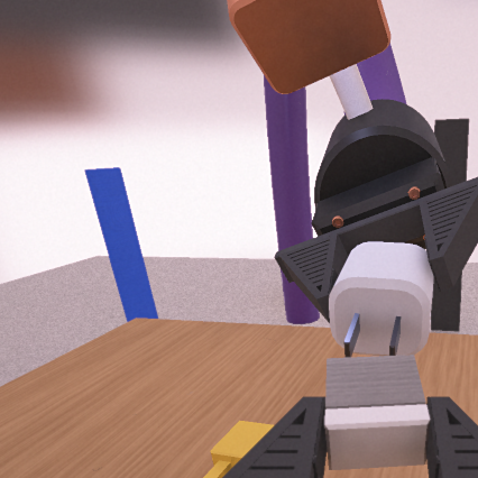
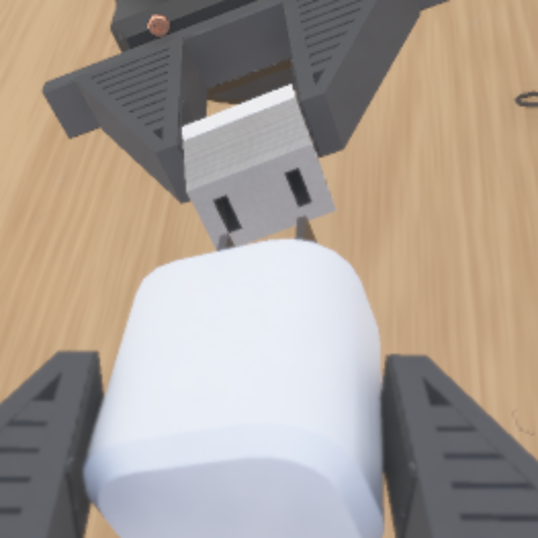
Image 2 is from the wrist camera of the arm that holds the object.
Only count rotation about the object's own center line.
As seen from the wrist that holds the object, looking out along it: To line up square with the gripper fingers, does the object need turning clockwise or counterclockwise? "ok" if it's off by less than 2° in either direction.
Clockwise
